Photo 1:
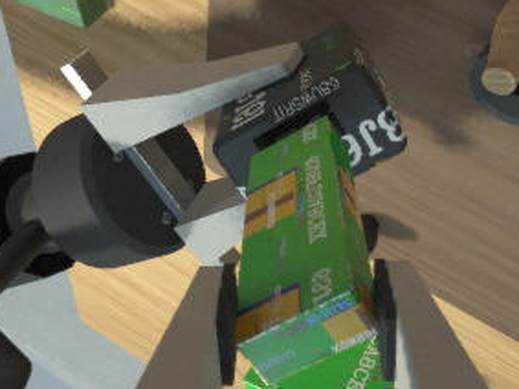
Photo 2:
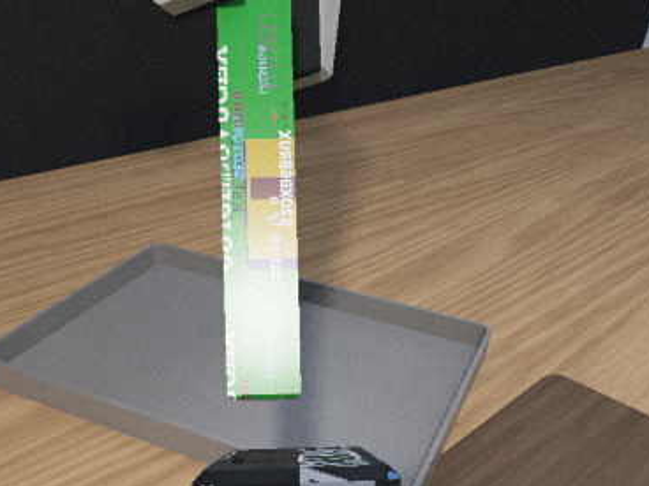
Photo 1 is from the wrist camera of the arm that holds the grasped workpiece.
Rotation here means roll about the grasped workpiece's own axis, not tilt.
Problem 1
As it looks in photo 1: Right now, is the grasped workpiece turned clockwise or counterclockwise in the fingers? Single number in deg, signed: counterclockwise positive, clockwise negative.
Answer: +29
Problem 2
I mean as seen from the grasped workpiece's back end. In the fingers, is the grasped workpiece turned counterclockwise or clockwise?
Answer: counterclockwise
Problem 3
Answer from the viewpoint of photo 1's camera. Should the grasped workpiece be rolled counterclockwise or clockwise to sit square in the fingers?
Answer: clockwise
